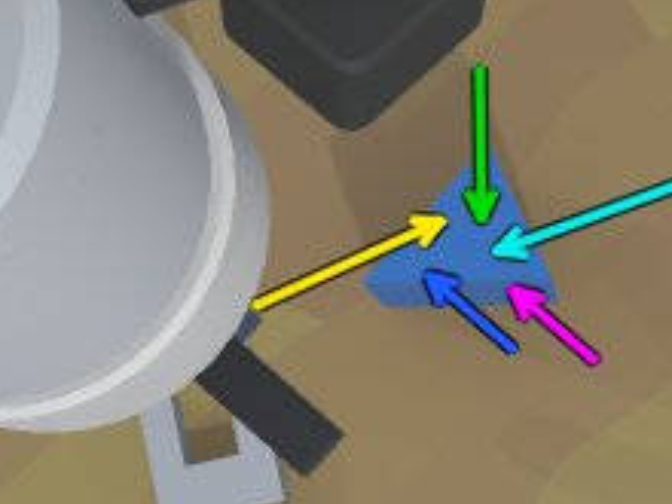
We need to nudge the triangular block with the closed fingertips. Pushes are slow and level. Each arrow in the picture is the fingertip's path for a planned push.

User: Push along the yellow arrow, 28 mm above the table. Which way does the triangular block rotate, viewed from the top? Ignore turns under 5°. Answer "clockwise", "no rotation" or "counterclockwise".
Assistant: no rotation
